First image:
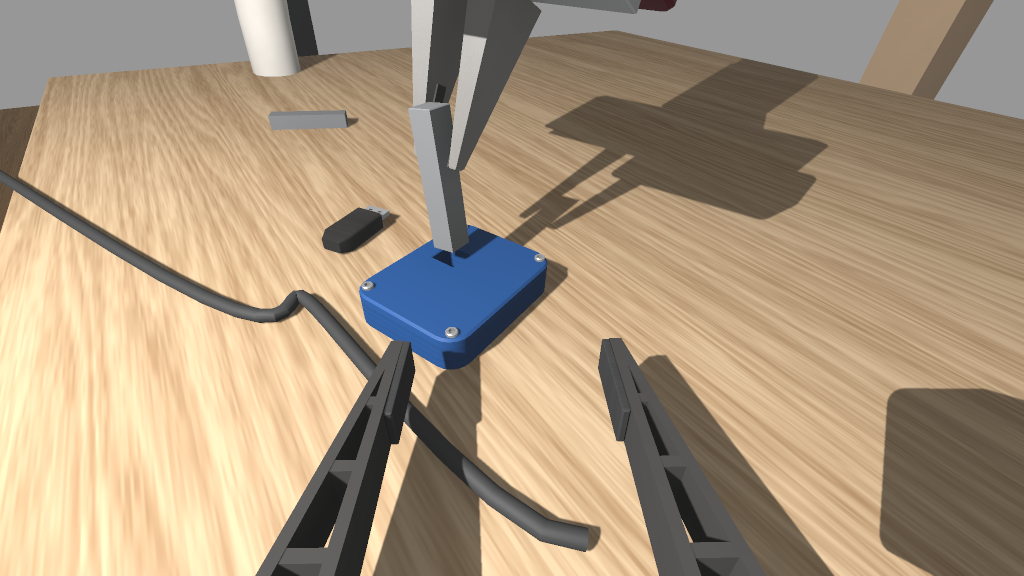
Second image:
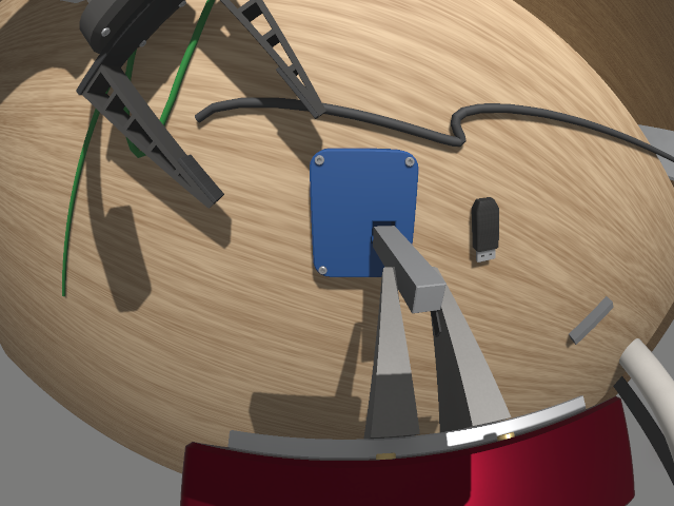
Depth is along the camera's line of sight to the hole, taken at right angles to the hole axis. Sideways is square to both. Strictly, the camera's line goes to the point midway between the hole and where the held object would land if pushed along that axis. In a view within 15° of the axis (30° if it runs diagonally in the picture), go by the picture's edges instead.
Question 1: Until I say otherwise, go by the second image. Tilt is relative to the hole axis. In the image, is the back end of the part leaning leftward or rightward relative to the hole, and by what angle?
Rightward, 8°
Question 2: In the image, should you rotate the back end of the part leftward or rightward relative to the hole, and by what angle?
Leftward, 8°
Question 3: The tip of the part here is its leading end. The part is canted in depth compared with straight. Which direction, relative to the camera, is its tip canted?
Toward the camera
